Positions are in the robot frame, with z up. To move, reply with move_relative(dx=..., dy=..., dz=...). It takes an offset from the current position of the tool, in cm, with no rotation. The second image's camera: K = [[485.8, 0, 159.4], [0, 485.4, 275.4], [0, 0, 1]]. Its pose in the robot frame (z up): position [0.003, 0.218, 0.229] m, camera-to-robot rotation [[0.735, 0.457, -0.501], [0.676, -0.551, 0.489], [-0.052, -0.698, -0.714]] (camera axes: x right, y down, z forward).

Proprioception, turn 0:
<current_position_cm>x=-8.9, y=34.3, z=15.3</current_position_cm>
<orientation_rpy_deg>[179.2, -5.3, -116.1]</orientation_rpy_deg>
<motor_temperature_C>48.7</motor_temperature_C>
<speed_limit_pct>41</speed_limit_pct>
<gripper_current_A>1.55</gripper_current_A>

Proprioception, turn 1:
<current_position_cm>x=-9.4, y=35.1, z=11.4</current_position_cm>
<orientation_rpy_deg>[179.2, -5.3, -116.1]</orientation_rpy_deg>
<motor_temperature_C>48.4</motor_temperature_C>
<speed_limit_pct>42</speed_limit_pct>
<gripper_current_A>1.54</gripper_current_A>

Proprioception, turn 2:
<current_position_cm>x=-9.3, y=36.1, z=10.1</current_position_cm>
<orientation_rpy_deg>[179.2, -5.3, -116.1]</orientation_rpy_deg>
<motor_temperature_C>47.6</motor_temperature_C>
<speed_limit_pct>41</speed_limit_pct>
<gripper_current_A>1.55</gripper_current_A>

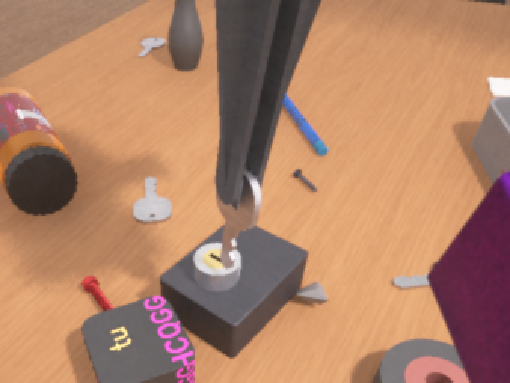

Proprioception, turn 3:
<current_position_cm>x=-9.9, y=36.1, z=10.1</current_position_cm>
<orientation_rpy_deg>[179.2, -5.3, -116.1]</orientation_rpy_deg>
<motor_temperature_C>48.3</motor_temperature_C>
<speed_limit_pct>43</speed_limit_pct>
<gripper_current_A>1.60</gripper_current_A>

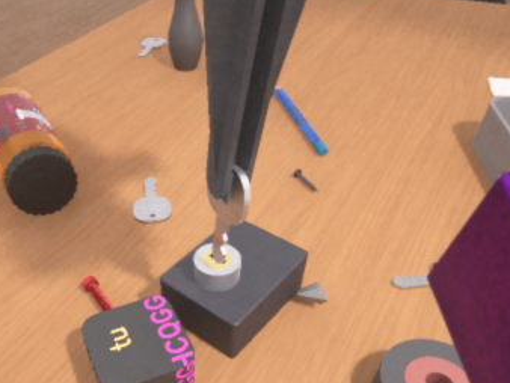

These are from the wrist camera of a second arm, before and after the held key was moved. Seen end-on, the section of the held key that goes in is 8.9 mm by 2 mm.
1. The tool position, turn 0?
x=-8.9, y=34.3, z=15.3
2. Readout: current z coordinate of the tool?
10.1 cm
